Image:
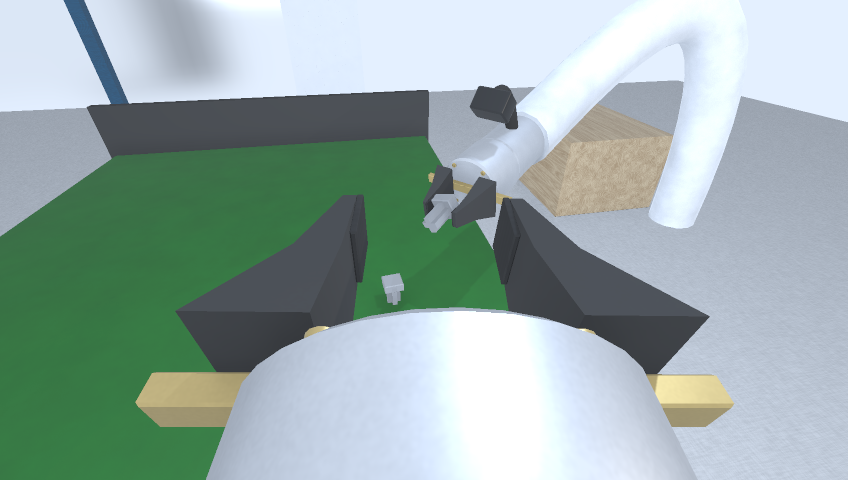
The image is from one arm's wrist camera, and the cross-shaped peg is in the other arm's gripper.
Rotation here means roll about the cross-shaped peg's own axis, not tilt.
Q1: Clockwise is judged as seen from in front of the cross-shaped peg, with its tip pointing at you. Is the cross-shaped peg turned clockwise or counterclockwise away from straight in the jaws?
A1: counterclockwise
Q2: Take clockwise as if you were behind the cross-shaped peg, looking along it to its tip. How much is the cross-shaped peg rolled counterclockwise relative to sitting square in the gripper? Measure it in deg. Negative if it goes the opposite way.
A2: -19.9
